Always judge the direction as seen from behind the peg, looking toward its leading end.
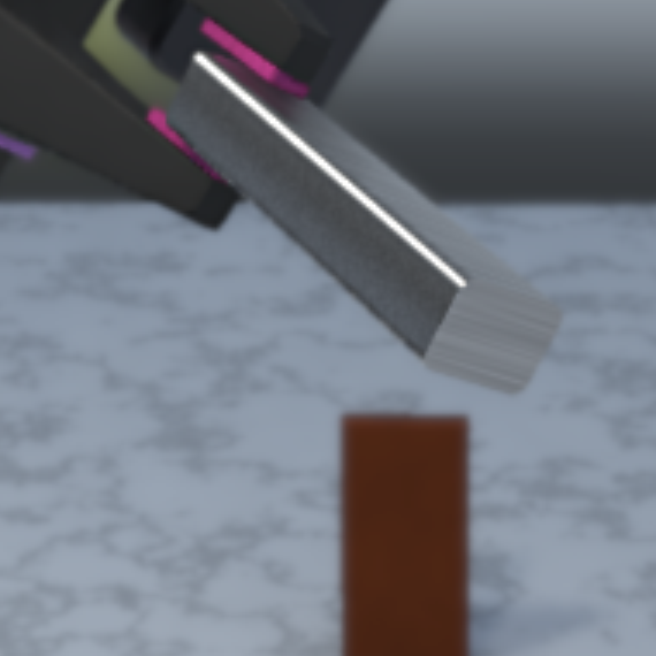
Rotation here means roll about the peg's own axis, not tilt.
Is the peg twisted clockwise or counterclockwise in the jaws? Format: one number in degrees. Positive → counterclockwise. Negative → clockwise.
-6.8
